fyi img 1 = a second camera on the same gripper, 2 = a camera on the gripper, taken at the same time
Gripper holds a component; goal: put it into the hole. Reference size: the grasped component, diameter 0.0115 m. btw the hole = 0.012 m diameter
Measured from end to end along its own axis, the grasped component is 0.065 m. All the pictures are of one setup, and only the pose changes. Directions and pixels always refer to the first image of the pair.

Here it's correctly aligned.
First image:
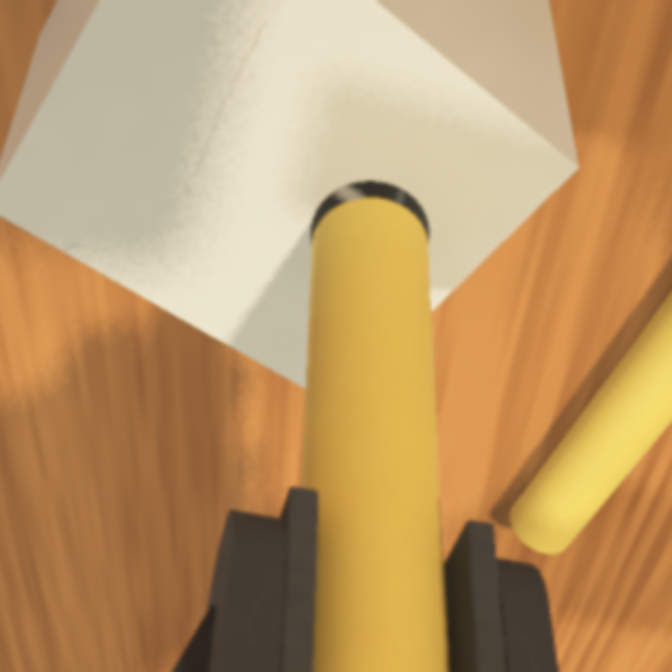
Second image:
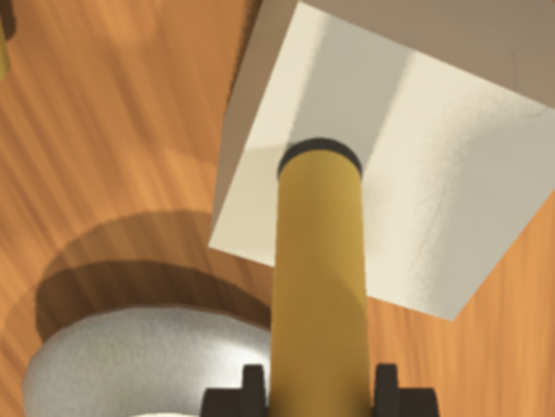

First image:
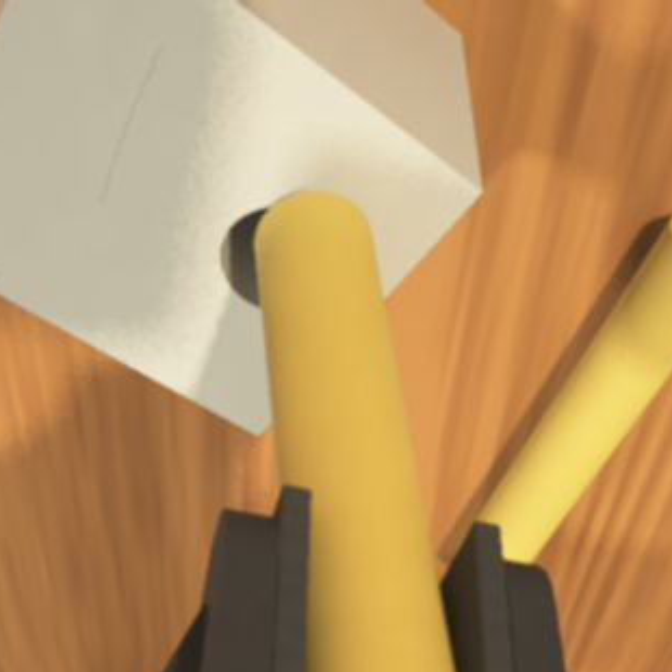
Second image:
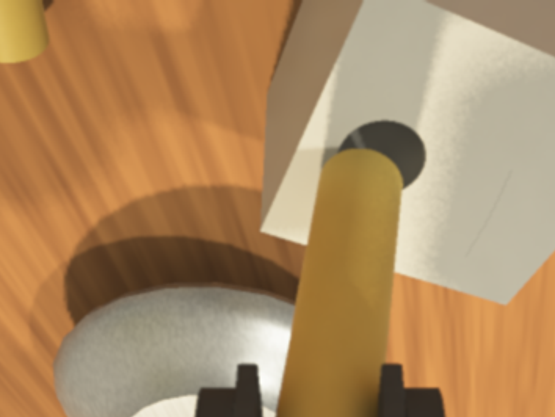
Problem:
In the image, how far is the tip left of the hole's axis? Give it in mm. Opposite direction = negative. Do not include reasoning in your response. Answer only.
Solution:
-3
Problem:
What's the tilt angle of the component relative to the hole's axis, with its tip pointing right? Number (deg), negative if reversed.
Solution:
-6
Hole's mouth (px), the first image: (280, 261)

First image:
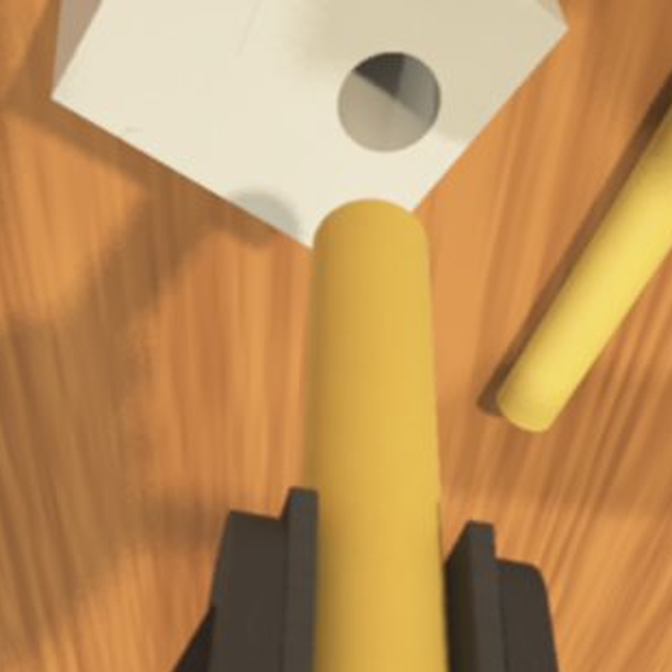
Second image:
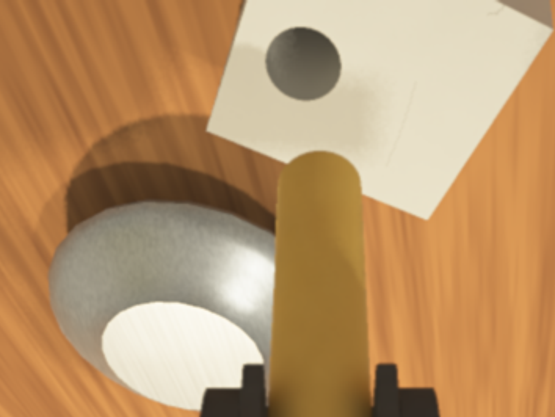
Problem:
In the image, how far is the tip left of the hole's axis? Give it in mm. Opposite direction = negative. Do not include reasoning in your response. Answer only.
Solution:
5
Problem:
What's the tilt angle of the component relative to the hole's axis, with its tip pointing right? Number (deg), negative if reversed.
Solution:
5
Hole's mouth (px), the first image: (389, 104)
